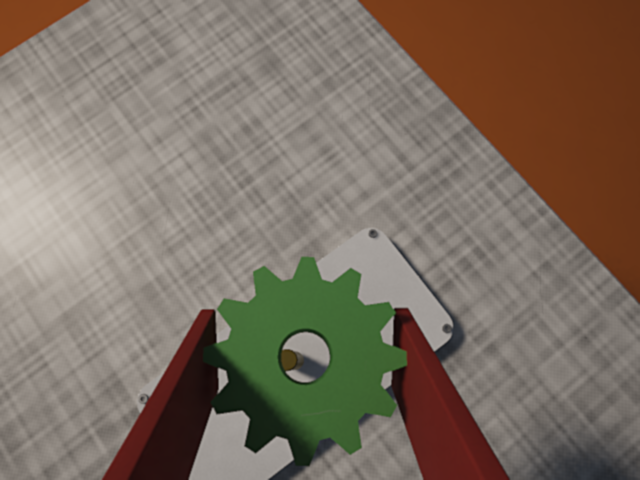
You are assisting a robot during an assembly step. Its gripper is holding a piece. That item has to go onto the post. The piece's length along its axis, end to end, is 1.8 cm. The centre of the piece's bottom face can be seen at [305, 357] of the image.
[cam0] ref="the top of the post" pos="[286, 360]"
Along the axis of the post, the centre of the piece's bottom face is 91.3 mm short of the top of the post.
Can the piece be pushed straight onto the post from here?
No. Tilt the piece's back end 3.1 degrees left, pivoting on its leading end. Shift the piece 13.3 mm left. Then guide it straight on.
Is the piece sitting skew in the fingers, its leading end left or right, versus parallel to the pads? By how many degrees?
0.0 degrees
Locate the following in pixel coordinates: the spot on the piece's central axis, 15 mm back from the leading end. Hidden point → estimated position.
[305, 356]
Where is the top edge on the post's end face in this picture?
[286, 350]
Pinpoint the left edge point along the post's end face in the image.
[277, 360]
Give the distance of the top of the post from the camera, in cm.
23.1 cm
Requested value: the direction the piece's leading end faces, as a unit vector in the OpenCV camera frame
[-0.03, 0.23, 0.97]
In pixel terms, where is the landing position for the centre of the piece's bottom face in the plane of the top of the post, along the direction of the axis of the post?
[316, 359]
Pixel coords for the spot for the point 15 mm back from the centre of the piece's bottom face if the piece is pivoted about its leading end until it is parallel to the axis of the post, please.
[302, 356]
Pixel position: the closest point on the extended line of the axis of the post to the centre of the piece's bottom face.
[256, 358]
